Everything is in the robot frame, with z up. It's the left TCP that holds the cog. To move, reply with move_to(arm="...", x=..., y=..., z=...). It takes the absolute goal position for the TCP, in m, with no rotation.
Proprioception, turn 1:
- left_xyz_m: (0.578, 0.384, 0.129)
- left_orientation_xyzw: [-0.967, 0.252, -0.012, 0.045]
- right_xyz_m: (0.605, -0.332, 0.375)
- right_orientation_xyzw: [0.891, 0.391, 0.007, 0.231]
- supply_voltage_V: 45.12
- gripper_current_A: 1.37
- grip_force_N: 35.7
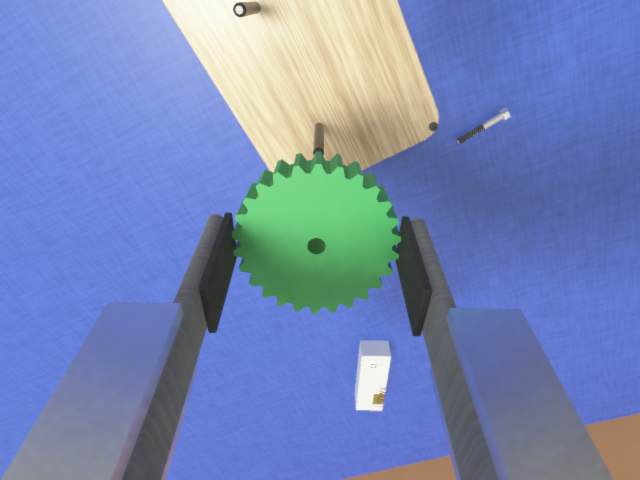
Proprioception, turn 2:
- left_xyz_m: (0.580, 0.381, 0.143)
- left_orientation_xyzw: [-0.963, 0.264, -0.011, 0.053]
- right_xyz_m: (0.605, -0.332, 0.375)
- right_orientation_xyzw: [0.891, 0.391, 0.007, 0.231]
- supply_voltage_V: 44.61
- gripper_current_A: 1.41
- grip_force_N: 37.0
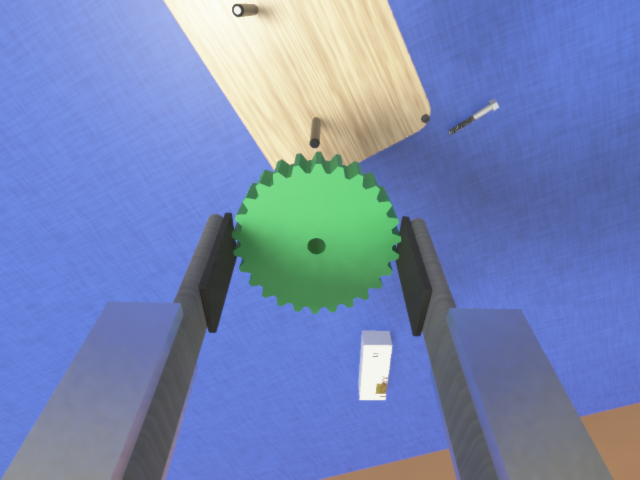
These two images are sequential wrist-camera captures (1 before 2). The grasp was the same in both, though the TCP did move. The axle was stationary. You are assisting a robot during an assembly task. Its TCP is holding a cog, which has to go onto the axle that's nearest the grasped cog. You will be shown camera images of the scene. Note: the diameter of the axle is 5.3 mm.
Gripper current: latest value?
1.41 A
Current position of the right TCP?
(0.605, -0.332, 0.375)
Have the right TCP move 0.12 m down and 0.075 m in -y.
move_to(arm="right", x=0.605, y=-0.407, z=0.255)
